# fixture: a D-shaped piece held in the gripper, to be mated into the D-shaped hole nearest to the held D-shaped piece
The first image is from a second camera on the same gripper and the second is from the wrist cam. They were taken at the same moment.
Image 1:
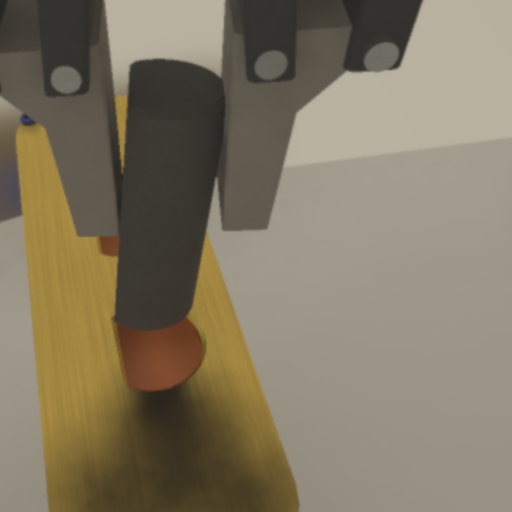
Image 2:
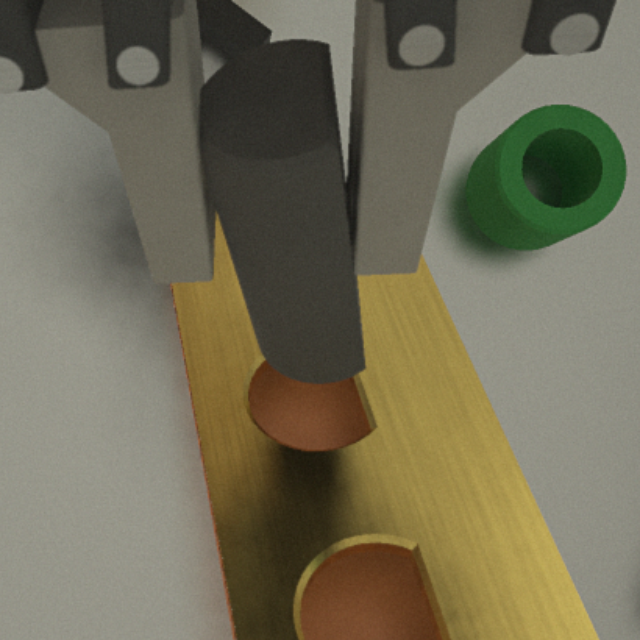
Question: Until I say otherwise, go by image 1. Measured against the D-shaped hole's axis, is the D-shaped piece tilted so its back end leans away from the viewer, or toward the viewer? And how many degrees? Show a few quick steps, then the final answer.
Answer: Leading end at (143, 297)
50 mm back along its center line: (164, 92)
If it were straight, that would be at (128, 113)
The difference has a component of 21.2 px away from the viewer
At about 3.37 px/mm, that's 21.2 / 3.37 = 6.3 mm
Its back end leans asin(6.3 / 50) = 7° that way, so its leading end points toward the viewer
Answer: 7 degrees away
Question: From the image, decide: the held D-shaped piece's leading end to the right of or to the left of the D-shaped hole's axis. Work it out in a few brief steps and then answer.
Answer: Leading end at (143, 297), D-shaped hole at (151, 344)
Gap along the axis ≈ 18.0 mm
Pushed straight in, it lands at (147, 342)
Its miss has a component of 4.2 px to the left
Scale that way ≈ 3.95 px/mm
Offset = 4.2 / 3.95 = 1.1 mm
Answer: Left
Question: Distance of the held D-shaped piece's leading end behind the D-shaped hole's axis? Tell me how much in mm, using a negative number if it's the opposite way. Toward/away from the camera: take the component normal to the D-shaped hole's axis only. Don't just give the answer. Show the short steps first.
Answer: Image 1: leading end at (143, 297), D-shaped hole at (151, 344)
Image 2: leading end at (323, 329), D-shaped hole at (315, 390)
Let g be the gap along the axis, d the offset away from image 1's camera, and s the offset to the right in image 1
s ≈ -1.1 mm
In image 1 it looks 10.8 mm out along the axis: 0.57 g + 0.82 d = 10.8
In image 2 it looks 10.5 mm out along the axis: 0.61 g - 0.79 d - 0.1 s = 10.5
Solving: g = 17.9 mm, d = 0.7 mm
Answer: 0.7
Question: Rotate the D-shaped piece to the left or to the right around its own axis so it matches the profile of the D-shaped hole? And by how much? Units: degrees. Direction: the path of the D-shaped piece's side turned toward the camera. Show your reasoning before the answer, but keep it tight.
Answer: Across its leading end, its midline runs from (109, 295) to (177, 299)
Matched to the D-shaped hole, that would run from (110, 300) to (176, 295)
So it's rolled about 11° to the left
Answer: 11 degrees right
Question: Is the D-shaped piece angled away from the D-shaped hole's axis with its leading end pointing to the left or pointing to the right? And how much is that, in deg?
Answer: 8 degrees left
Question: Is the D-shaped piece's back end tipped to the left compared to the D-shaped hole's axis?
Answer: No
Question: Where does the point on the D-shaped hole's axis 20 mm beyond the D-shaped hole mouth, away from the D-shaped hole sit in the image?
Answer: (147, 294)
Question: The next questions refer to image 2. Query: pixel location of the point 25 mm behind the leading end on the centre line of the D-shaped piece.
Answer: (305, 236)
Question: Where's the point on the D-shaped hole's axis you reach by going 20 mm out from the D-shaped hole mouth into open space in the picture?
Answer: (316, 318)
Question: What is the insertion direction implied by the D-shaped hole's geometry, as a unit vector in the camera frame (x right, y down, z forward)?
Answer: [0.11, 0.62, 0.77]
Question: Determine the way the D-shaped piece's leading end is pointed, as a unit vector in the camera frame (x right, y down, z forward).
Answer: [0.24, 0.50, 0.83]
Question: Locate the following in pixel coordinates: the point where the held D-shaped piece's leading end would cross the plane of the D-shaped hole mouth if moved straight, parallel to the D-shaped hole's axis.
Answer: (321, 392)
